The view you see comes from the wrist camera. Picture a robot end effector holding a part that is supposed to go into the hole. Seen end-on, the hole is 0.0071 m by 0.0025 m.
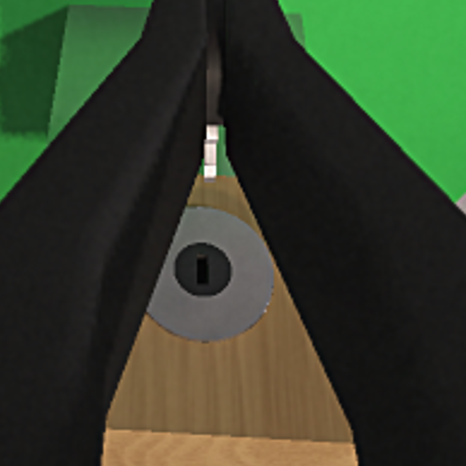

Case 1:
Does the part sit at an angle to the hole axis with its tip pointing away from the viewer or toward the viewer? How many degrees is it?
toward, 1°

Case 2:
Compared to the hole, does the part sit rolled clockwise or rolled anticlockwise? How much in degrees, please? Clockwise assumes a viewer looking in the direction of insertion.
0°

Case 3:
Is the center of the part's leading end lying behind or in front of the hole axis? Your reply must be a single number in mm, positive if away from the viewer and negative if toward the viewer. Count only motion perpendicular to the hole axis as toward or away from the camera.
-2.6

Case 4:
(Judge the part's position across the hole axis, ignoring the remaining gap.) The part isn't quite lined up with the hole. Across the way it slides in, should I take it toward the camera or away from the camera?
away

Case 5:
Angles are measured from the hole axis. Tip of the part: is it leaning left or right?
Right.

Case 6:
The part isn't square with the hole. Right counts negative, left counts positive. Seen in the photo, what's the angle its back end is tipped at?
2°

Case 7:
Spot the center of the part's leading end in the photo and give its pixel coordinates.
(209, 177)

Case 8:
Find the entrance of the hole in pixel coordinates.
(202, 269)

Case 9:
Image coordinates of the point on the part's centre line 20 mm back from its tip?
(212, 107)

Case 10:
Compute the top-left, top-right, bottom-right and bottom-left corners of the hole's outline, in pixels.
(196, 253), (208, 254), (208, 285), (196, 284)

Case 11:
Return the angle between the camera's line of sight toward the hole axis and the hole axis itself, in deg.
31°

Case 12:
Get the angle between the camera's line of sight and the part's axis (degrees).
37°

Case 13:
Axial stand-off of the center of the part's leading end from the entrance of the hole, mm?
36.1 mm

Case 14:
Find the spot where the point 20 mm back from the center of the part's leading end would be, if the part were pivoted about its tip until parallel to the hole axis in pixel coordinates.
(215, 109)

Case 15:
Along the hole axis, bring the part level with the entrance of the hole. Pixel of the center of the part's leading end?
(200, 280)
